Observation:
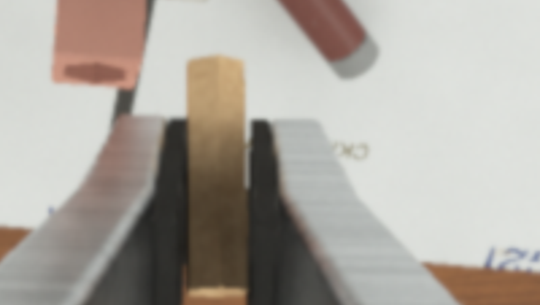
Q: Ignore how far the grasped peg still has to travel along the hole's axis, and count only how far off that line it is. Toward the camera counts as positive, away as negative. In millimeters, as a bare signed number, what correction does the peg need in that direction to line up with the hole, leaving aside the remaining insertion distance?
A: -6

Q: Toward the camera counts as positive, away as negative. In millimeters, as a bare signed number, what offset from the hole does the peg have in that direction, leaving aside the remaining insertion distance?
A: 6

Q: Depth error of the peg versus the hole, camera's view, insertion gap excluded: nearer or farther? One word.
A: nearer

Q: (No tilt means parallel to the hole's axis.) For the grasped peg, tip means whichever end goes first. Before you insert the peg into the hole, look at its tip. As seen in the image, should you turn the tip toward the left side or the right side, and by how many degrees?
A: The right side, 2.2 degrees

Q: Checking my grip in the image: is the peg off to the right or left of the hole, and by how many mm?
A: Right, 14 mm

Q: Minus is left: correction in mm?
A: -14 mm

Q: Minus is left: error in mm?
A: 14 mm
